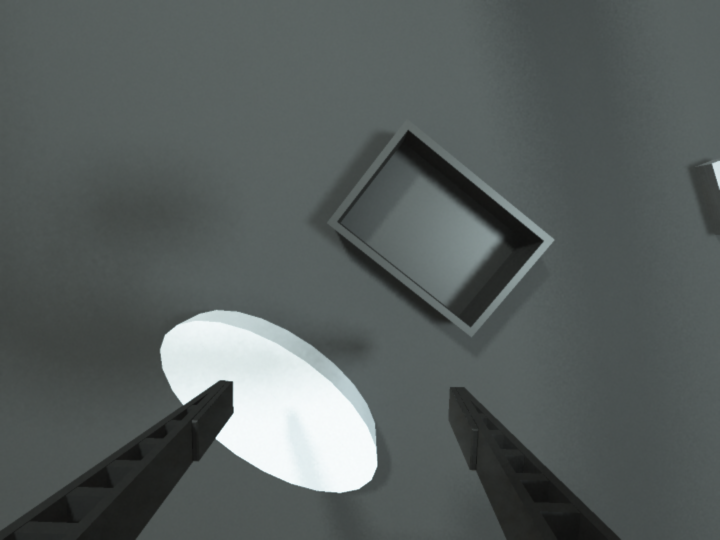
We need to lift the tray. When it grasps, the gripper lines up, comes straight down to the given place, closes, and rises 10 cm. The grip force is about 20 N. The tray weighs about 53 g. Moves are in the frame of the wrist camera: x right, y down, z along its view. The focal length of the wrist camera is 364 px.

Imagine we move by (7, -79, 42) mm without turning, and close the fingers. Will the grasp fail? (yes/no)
no

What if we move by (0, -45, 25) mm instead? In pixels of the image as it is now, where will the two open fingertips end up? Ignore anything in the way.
(250, 293) and (436, 297)

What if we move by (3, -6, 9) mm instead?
(246, 376) and (449, 382)

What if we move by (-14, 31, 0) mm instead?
(202, 465) and (417, 472)

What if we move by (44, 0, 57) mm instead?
(338, 363) and (497, 368)

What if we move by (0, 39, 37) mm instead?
(257, 444) and (432, 450)

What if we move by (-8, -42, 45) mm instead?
(246, 296) and (414, 300)

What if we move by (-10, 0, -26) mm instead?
(182, 421) and (438, 429)

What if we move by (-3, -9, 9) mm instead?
(233, 371) and (436, 377)
